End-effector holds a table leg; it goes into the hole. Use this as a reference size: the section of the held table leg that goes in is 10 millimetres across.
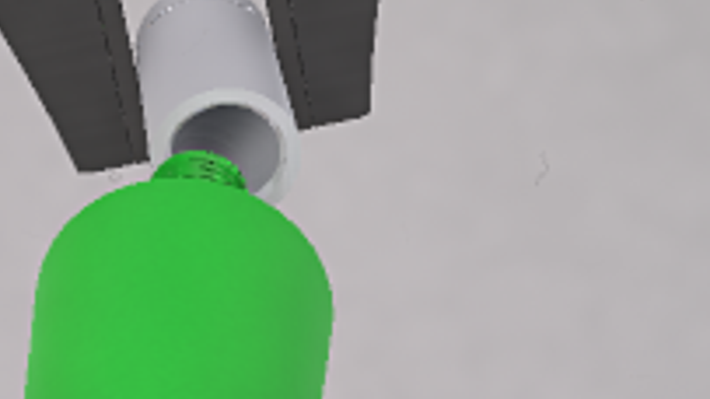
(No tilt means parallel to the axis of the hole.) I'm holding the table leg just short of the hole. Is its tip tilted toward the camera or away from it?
Away from the camera.
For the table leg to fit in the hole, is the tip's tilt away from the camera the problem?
Yes
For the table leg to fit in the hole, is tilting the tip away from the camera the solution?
No
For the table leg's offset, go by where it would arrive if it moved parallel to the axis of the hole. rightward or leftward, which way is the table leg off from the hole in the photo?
leftward
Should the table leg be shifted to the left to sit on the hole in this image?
No
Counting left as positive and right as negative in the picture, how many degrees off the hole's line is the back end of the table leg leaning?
8°
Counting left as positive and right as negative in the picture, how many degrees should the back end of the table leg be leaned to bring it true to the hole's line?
-8°
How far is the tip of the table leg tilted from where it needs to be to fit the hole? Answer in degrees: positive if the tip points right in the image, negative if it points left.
+8°
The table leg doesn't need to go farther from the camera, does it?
Yes, it does.
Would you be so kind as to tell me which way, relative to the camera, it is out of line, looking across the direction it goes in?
Toward the camera
